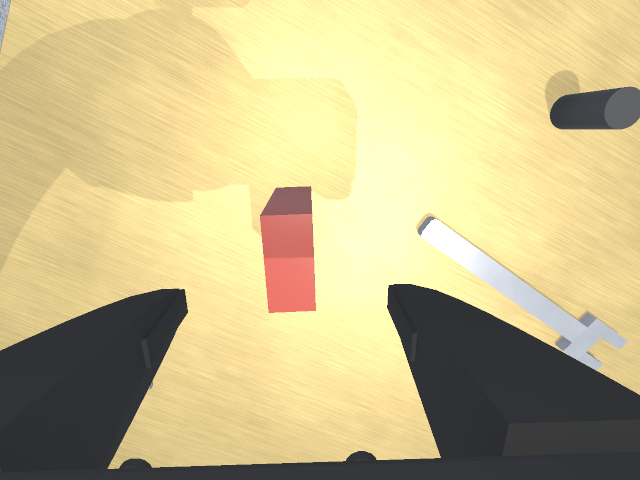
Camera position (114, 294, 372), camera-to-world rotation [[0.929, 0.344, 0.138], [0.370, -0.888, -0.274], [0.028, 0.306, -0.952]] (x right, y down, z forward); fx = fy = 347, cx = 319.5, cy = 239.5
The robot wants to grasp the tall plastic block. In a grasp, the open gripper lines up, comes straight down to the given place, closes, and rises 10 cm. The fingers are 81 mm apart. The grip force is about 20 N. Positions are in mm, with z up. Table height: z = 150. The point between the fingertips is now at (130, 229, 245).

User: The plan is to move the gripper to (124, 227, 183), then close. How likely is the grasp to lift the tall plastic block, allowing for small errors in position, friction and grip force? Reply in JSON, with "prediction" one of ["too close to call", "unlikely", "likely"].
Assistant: {"prediction": "likely"}
